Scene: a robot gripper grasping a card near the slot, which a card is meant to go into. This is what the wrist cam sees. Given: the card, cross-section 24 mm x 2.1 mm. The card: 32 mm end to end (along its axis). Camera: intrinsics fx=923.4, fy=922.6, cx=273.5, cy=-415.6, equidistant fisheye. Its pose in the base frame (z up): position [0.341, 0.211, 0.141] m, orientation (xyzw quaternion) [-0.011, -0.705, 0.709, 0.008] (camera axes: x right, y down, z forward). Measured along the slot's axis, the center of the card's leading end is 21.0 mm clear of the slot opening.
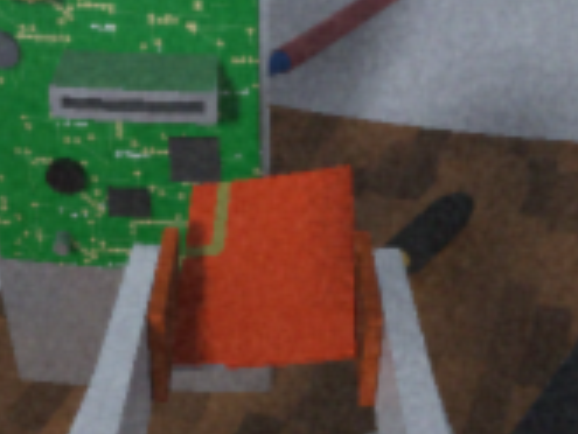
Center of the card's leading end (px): [272, 179]
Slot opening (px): [132, 106]
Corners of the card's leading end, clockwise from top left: [193, 184], [350, 163], [353, 171], [197, 192]
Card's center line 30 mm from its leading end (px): [262, 351]
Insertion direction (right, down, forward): [-0.03, 0.01, 1.00]
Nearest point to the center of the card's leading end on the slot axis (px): [116, 176]
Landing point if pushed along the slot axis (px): [269, 108]
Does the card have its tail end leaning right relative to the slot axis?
No
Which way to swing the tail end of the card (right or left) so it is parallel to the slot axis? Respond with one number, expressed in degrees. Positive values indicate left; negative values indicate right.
-2
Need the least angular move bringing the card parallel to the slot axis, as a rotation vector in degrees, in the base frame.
[17, 0, 4]
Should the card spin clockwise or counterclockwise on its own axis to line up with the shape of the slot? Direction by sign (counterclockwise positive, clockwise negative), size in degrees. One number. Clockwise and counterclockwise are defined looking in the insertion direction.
-16
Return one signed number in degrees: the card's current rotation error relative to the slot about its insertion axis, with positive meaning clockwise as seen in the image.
-16
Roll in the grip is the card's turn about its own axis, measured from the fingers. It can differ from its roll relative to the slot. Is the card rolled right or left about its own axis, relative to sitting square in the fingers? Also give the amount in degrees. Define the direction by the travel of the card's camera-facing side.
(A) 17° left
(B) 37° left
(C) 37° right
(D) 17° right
A
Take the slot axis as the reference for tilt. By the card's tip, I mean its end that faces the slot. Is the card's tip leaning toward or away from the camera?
It's leaning toward the camera.
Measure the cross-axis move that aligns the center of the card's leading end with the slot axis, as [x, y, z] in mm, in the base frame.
[22.9, 0.0, 0.2]
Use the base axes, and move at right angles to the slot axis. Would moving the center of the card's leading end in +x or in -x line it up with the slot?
+x
